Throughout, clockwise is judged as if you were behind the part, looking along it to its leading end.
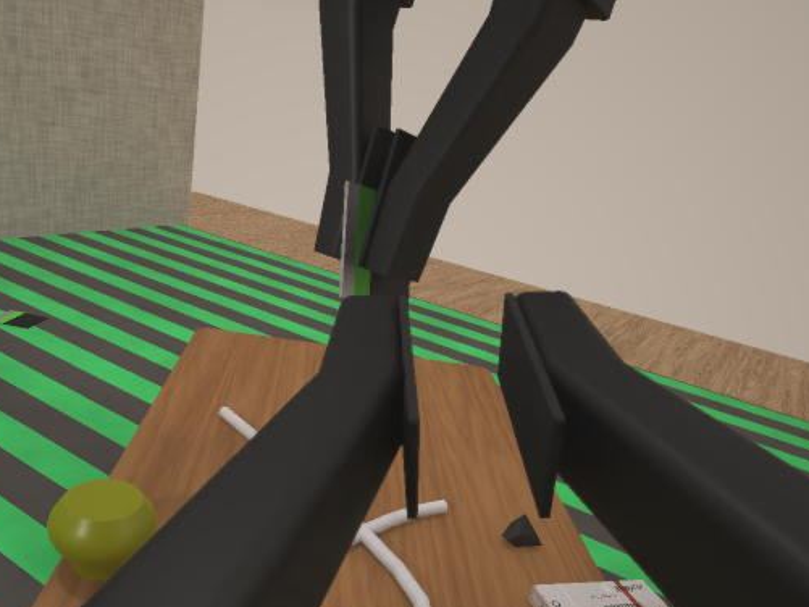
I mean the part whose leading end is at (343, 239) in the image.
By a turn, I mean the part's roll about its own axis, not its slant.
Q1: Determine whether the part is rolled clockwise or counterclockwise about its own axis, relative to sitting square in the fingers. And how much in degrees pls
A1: 16° clockwise
